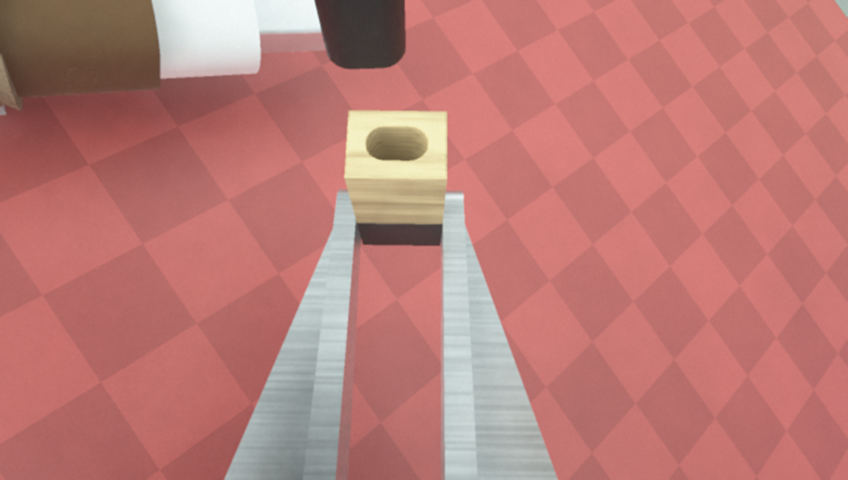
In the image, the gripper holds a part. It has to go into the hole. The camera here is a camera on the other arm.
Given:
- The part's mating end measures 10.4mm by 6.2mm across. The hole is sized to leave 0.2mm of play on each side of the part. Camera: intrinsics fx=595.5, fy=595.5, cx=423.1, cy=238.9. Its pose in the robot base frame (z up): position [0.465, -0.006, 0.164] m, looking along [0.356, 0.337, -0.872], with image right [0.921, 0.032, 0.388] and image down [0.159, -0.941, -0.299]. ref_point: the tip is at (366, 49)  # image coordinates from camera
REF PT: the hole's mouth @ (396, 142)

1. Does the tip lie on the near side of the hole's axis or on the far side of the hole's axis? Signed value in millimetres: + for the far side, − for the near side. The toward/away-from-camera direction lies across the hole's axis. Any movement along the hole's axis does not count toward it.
-0.5

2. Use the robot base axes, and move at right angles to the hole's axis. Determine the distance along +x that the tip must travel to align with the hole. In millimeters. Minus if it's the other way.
2.8

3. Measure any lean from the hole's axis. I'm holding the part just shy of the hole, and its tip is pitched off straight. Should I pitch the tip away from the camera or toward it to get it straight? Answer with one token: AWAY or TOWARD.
TOWARD

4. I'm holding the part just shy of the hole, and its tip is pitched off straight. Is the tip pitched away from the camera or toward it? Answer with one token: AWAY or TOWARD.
AWAY

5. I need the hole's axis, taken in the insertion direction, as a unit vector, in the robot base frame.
[0.38, 0.00, -0.92]

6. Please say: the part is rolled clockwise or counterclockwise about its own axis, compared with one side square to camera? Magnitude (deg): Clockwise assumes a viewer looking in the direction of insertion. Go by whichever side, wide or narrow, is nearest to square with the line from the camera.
Clockwise, 6 degrees

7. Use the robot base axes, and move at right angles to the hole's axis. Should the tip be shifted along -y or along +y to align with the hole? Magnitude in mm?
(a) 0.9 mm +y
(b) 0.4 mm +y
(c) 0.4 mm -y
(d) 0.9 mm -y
a

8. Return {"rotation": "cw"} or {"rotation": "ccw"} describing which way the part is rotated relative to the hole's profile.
{"rotation": "ccw"}

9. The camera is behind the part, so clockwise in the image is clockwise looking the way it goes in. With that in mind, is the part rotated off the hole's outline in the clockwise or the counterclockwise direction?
It's rotated off in the counterclockwise direction.

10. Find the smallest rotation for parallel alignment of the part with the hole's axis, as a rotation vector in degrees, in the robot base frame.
[-2, 0, -1]

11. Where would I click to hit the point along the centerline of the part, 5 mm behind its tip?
(363, 24)

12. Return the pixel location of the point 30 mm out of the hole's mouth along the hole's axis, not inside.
(388, 25)

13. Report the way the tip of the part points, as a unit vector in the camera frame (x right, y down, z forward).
[-0.01, 0.29, 0.96]

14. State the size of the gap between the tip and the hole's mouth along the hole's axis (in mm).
26.4 mm

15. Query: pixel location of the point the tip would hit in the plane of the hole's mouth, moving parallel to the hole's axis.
(379, 146)

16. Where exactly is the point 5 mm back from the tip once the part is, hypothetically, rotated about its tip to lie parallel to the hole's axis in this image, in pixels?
(362, 23)
